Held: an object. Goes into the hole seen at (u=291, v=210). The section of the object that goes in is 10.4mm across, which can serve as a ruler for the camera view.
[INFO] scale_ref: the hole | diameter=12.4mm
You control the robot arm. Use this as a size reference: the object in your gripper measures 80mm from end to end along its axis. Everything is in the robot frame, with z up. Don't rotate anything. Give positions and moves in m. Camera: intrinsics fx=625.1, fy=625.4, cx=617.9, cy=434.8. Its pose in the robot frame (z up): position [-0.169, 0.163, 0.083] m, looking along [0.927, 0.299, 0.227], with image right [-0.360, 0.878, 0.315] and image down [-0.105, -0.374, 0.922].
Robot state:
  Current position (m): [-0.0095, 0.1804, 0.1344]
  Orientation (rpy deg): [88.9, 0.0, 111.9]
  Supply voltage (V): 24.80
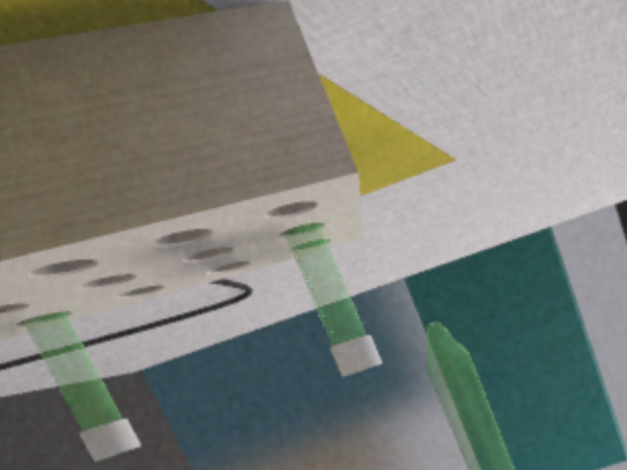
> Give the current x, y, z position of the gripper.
[-0.0095, 0.1804, 0.1344]
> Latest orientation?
[88.9, 0.0, 111.9]
